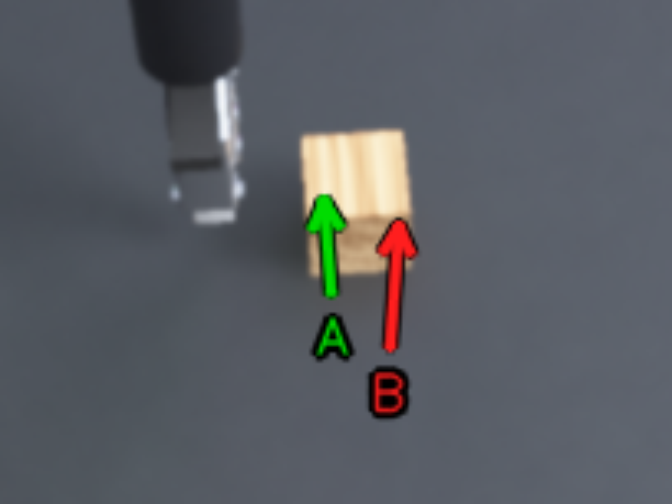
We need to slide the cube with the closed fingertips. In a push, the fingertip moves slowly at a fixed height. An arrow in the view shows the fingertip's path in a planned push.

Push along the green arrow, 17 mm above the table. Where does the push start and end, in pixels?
From (331, 293) to (324, 200)

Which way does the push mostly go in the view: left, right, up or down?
up

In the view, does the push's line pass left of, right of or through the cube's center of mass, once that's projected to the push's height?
Left of it

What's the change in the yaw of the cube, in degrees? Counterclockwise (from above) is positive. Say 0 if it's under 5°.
-28
